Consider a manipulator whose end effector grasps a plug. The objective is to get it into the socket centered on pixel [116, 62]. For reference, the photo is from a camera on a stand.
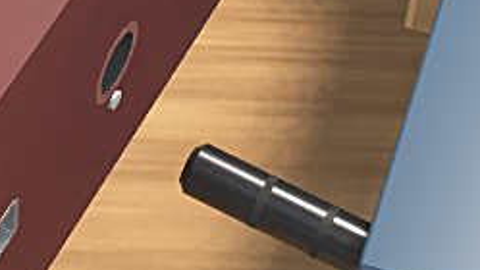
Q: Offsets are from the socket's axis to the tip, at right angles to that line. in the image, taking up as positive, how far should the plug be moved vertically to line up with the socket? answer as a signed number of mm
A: +6.7 mm
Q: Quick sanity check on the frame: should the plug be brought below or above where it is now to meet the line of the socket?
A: Above
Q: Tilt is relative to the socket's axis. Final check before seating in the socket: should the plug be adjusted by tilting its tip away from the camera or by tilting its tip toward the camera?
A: It should be adjusted by tilting its tip 3° away from the camera.
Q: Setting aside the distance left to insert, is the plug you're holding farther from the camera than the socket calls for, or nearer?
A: Farther
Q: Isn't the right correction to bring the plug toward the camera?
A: Yes
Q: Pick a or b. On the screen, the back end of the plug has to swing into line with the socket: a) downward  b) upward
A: b
